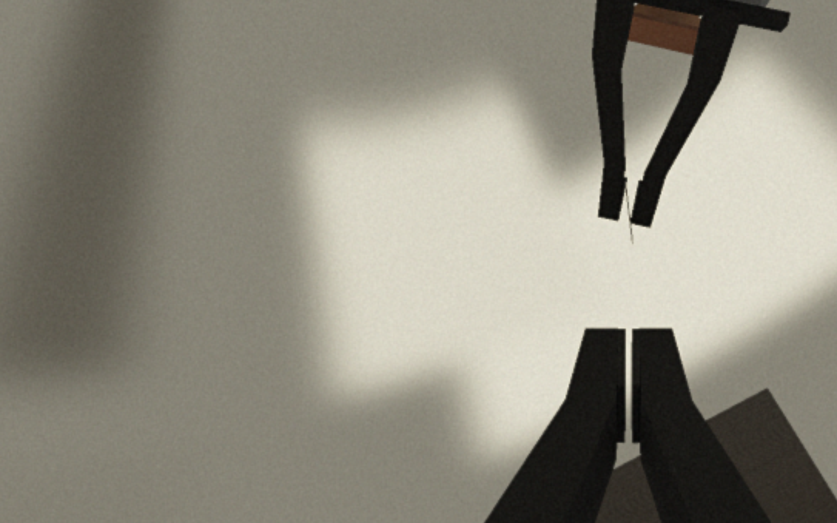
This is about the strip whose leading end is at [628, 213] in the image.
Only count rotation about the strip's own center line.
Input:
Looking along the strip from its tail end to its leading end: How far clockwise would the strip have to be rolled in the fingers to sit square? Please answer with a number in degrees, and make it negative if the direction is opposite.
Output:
-18.5

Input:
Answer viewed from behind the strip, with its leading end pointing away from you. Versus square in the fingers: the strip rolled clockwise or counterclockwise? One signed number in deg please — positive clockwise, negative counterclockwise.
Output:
18.5

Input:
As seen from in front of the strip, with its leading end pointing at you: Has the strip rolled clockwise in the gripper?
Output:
No

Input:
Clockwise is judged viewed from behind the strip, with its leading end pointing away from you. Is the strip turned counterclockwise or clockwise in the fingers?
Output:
Clockwise
